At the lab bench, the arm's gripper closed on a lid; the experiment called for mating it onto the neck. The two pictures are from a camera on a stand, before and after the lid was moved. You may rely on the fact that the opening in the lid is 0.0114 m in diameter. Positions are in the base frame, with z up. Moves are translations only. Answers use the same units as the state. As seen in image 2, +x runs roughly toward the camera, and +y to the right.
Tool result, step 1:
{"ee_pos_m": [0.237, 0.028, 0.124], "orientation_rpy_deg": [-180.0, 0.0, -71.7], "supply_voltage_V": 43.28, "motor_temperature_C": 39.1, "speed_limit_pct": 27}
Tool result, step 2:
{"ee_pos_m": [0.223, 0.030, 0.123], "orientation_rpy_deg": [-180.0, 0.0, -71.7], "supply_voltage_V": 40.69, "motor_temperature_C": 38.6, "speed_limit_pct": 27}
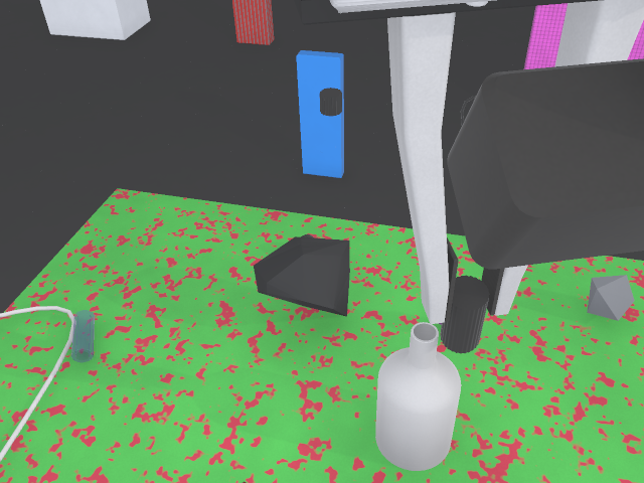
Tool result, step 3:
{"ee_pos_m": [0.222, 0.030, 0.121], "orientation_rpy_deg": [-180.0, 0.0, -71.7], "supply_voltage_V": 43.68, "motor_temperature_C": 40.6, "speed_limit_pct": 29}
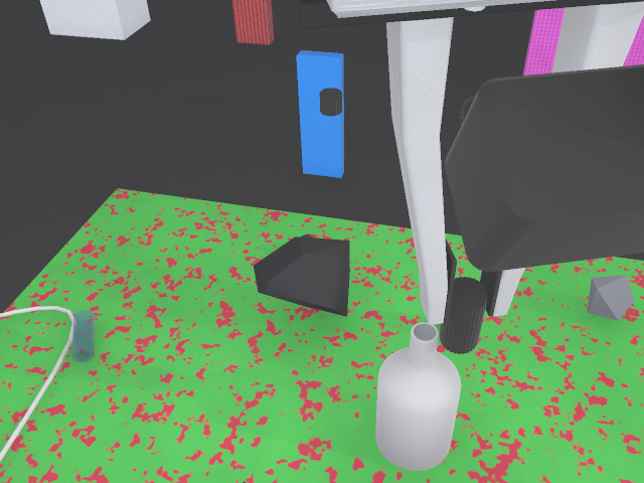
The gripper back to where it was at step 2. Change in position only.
[0.001, 0.000, 0.002]

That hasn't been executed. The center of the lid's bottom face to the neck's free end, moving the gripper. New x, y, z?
[0.220, 0.017, 0.119]
